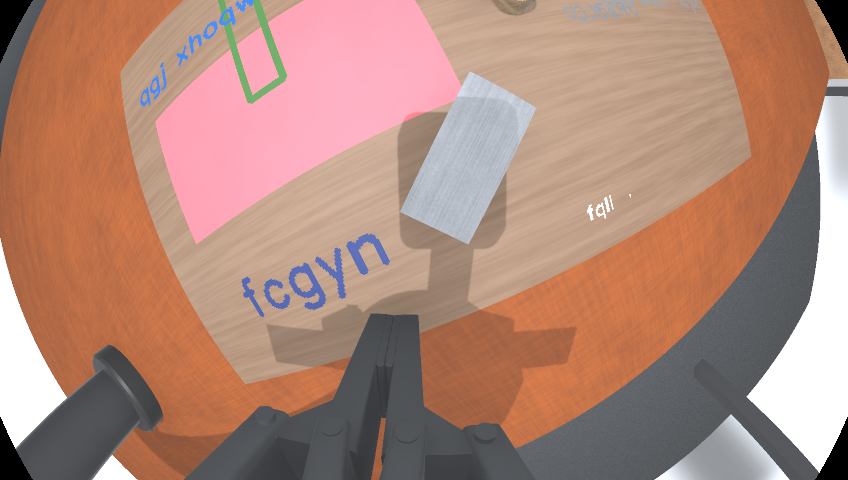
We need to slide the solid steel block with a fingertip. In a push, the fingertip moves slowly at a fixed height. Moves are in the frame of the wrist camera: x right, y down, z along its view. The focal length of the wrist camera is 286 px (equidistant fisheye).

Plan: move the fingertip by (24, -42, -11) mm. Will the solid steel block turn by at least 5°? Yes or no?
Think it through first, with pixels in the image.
The push goes from (395, 340) to (467, 224).
In the image, it goes mostly up.
The center of mass is at (465, 158).
The push's line passes right of the center of mass.
Pushing up, right of the center of mass, turns it counterclockwise.
Answer: Yes

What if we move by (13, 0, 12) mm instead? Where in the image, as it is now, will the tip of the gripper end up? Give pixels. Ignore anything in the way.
(430, 331)
